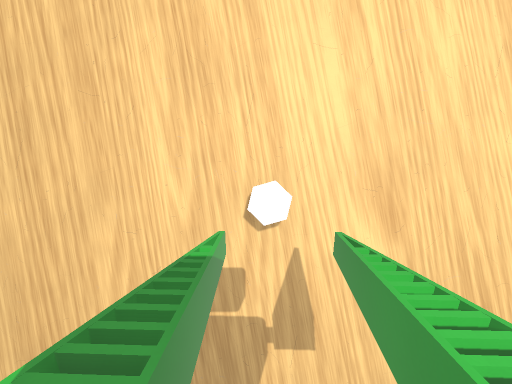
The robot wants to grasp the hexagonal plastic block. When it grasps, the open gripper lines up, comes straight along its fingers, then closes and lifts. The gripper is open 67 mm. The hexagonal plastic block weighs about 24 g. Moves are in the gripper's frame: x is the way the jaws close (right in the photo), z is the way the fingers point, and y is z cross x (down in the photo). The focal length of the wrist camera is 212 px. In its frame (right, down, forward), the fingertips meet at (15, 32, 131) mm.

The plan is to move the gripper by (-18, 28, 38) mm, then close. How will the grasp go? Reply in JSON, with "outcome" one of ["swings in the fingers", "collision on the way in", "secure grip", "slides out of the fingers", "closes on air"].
{"outcome": "closes on air"}

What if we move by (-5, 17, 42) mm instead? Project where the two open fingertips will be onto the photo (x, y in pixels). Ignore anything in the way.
(229, 236) and (309, 237)

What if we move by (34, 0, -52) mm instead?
(291, 309) and (473, 313)

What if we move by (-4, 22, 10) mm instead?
(223, 263) and (320, 265)

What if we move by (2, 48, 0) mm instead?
(231, 305) and (330, 308)
